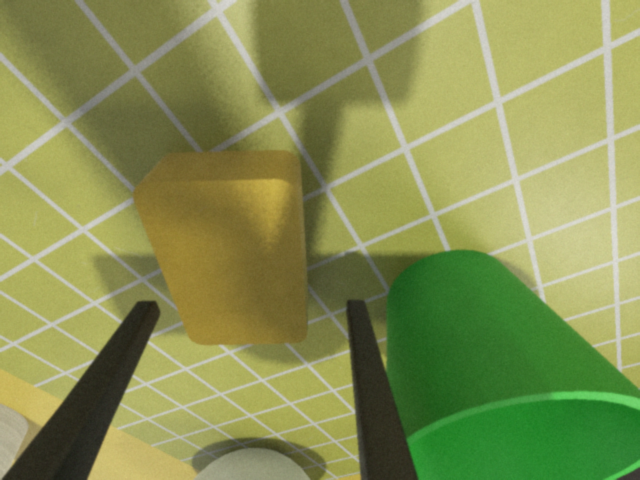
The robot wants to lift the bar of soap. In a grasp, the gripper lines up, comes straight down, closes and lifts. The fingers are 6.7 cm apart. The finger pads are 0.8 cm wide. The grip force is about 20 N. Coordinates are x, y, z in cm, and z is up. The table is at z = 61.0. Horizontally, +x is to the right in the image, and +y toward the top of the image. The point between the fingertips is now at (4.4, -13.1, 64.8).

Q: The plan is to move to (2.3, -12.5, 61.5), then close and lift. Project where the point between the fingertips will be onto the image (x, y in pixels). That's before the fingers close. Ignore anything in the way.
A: (213, 239)

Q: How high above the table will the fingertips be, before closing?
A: 0.5 cm

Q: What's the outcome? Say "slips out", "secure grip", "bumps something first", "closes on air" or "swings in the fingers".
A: bumps something first
